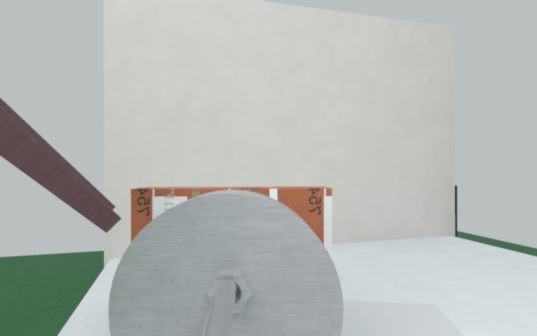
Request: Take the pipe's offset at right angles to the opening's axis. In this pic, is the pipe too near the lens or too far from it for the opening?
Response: Too near
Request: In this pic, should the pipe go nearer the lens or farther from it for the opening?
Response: Farther
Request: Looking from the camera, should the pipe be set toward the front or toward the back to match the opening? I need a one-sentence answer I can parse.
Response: It should be set toward the back.
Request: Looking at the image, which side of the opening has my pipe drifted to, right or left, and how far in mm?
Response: Left, 2.7 mm
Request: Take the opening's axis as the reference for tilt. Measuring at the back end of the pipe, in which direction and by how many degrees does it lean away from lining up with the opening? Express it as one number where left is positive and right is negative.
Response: -2°
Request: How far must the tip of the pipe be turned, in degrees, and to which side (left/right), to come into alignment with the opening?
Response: 2 degrees, right
